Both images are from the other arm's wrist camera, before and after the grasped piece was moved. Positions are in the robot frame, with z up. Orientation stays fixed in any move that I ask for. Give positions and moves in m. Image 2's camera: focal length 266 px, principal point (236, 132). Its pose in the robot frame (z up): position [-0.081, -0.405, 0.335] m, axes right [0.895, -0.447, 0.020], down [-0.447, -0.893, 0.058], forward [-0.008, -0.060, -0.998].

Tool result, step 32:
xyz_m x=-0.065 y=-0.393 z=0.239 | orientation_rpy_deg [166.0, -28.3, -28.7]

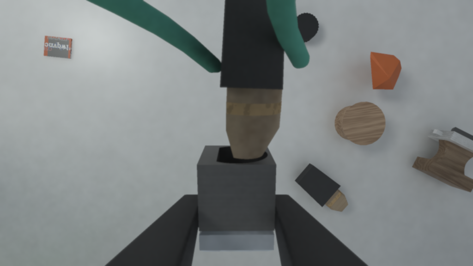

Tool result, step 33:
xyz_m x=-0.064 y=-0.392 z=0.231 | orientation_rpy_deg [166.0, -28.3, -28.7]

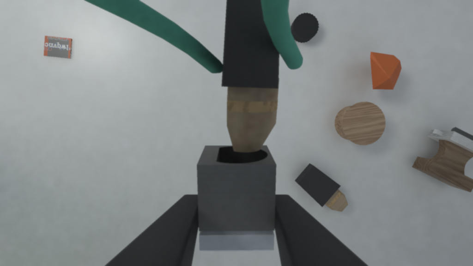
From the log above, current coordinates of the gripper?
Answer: x=-0.064 y=-0.392 z=0.231
